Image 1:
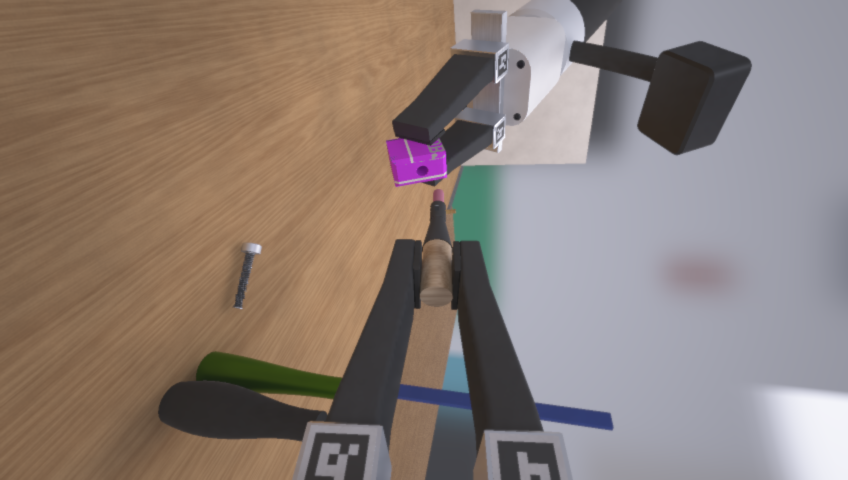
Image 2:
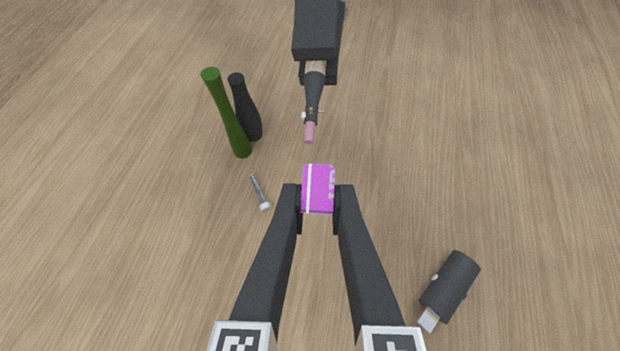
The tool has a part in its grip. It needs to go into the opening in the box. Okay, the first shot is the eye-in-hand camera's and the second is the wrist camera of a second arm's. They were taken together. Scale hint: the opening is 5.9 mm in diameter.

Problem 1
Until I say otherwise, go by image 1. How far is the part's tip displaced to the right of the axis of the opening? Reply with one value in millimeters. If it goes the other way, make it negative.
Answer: +3.4

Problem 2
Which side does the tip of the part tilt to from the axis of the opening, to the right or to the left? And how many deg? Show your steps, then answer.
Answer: Tip at [438, 193]
50 mm back along its center line: [436, 269]
If it were straight, that would be at [468, 267]
The difference has a component of 30.4 px to the left
At about 2.64 px/mm, that's 30.4 / 2.64 = 11.5 mm
Its rear end leans asin(11.5 / 50) = 13° that way, so its tip points to the right
Final answer: right, 13 degrees

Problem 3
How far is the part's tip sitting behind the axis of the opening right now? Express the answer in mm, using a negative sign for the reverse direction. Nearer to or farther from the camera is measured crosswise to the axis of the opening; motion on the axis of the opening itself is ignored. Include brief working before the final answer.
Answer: Image 1: tip at [438, 193], opening at [422, 171]
Image 2: tip at [308, 142], opening at [320, 166]
Let g be the gap along the axis, d the offset away from image 1's camera, and s the offset to the right in image 1
s ≈ 3.4 mm
In image 1 it looks 12.5 mm out along the axis: 0.55 g + 0.84 d - 0.01 s = 12.5
In image 2 it looks 12.0 mm out along the axis: 1.0 g + 0.02 d + 0.08 s = 12.0
Solving: g = 11.6 mm, d = 7.3 mm
Final answer: +7.3
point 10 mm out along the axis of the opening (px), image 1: [426, 182]
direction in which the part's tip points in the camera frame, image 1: [0.04, -0.67, 0.75]
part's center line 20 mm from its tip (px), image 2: [311, 108]
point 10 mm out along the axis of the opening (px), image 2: [321, 147]
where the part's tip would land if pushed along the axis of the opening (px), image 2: [307, 164]
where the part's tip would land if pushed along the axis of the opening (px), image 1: [433, 180]

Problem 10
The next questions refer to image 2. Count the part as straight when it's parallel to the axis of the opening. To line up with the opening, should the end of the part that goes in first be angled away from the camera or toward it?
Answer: away
